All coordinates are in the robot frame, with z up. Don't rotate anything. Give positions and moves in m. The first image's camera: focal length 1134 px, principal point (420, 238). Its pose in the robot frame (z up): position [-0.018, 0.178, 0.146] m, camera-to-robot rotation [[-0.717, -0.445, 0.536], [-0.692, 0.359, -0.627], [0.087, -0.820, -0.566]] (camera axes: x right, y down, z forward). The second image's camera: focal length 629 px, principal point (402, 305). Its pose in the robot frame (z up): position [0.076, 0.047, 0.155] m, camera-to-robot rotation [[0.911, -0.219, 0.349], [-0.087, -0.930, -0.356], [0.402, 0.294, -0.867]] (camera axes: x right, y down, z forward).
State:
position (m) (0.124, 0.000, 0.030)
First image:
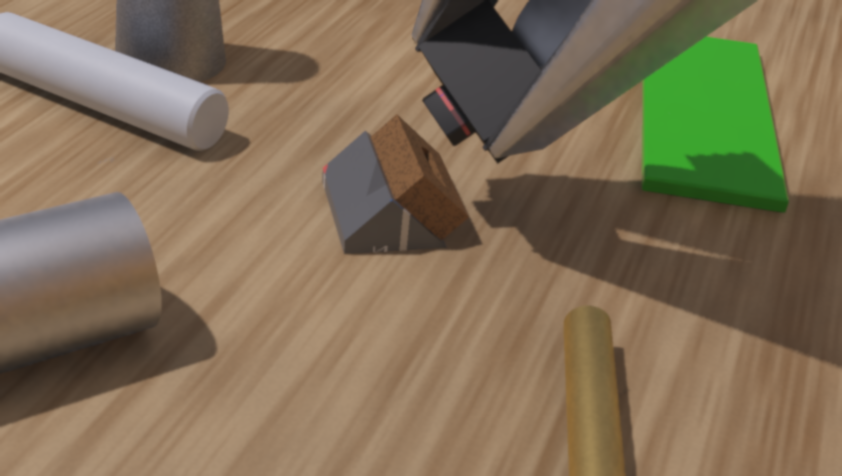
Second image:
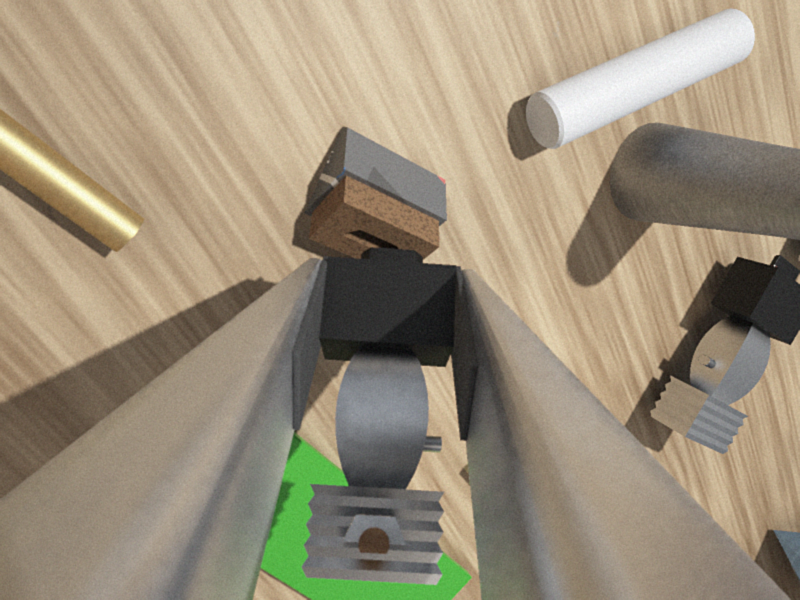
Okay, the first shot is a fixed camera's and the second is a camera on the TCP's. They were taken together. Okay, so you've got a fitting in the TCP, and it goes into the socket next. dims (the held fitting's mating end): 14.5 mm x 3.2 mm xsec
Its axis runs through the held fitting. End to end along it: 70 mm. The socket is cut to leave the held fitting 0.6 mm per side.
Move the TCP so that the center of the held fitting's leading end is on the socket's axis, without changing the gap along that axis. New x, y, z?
(0.121, -0.005, 0.024)
